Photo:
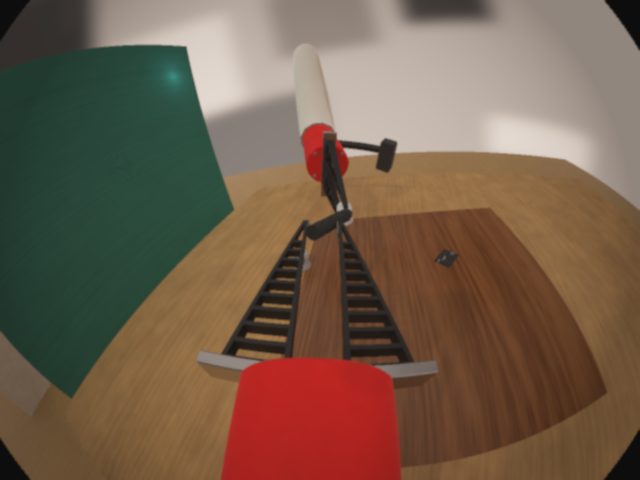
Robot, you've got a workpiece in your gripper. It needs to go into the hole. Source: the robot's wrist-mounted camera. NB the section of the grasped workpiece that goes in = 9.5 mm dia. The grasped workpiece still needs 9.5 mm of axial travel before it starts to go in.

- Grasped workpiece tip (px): (348, 213)
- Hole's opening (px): (345, 219)
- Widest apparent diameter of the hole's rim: 11 px
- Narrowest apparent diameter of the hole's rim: 9 px
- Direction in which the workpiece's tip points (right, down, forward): [0.54, -0.32, 0.78]
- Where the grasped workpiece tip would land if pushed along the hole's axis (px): (347, 208)
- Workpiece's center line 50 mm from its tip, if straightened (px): (352, 248)
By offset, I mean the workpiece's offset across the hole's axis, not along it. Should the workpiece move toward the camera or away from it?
away
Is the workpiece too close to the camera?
Yes.
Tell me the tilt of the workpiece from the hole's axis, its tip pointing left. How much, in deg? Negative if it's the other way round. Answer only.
-27
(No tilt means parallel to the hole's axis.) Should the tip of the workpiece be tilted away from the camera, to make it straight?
No
